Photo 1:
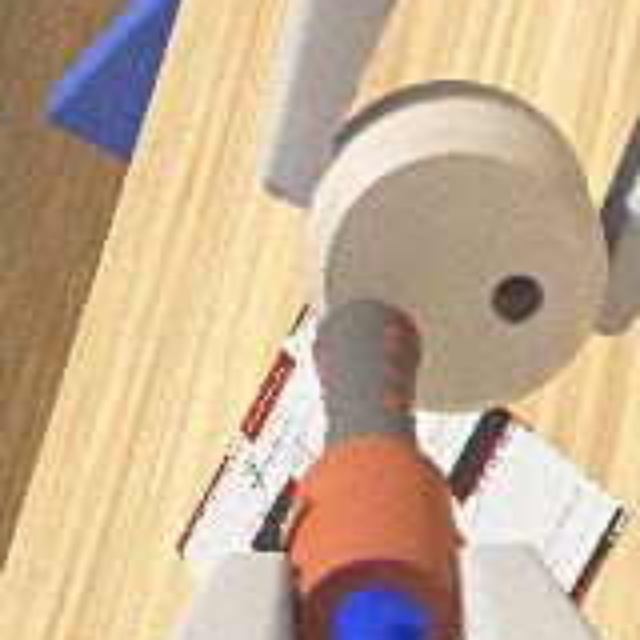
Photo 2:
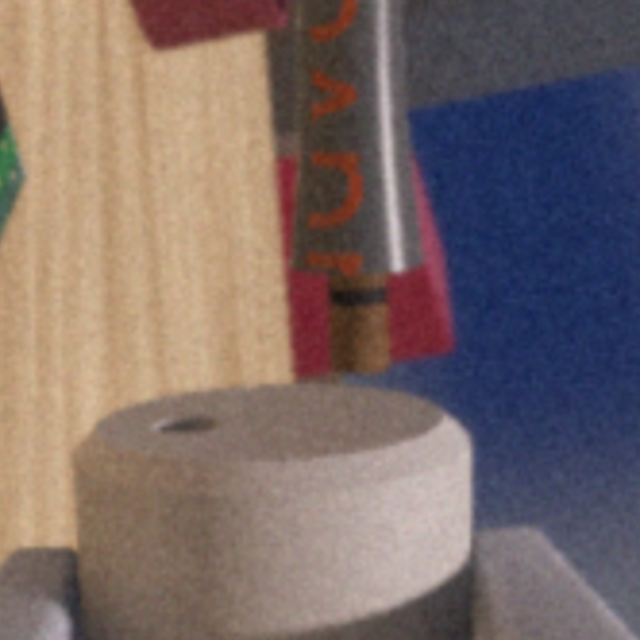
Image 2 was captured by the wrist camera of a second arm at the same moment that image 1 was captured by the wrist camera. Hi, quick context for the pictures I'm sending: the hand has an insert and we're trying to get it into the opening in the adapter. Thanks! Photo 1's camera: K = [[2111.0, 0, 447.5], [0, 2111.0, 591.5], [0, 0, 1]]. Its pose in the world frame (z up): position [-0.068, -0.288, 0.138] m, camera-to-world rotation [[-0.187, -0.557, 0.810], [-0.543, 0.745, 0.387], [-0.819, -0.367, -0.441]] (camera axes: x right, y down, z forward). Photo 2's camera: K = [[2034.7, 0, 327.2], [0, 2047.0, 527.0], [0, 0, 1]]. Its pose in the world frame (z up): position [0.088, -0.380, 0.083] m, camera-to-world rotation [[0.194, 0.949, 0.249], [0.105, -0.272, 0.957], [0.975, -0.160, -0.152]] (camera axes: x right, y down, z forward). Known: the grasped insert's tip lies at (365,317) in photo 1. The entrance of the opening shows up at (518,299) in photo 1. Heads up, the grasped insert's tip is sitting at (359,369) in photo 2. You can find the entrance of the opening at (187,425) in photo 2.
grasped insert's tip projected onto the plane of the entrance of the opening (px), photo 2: (360,398)
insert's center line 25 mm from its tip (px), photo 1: (370,424)

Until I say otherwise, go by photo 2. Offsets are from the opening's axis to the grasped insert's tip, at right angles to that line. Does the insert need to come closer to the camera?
Yes.
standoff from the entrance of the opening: 2 mm

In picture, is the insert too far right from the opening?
Yes

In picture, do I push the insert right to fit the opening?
No
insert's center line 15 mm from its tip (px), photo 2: (354,176)
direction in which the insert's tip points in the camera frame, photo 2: [0.03, 0.96, 0.27]
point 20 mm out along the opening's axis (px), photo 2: (173,155)
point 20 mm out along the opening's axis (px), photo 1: (535,380)
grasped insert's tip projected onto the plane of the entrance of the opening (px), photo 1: (365,308)
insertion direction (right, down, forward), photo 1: [-0.05, -0.49, 0.87]

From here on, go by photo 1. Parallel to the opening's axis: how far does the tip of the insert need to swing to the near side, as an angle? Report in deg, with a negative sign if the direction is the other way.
0
